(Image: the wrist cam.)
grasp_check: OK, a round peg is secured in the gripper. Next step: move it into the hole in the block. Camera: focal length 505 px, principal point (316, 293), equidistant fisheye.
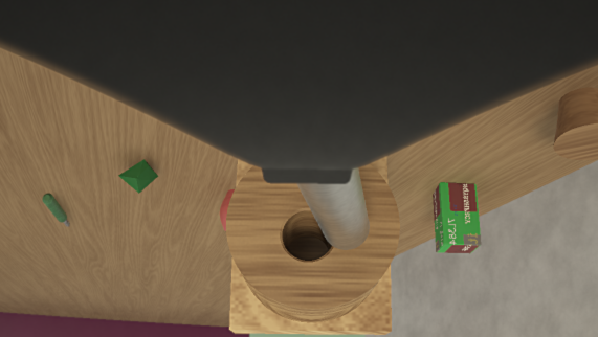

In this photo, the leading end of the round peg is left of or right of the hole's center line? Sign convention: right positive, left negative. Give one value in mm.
12

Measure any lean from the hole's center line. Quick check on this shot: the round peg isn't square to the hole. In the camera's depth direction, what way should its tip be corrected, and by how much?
Toward the camera, 2°

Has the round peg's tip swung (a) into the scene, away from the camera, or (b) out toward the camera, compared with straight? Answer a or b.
a

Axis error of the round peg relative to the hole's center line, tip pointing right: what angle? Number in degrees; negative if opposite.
10

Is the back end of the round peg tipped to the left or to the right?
left
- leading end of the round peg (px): (346, 227)
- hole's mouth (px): (308, 234)
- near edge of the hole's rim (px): (304, 259)
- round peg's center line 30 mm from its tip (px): (334, 193)
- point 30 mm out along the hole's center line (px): (309, 202)
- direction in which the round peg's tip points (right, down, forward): [0.16, 0.16, 0.97]
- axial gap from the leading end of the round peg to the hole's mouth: 8 mm
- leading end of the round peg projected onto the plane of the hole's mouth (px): (344, 235)
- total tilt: 10 deg
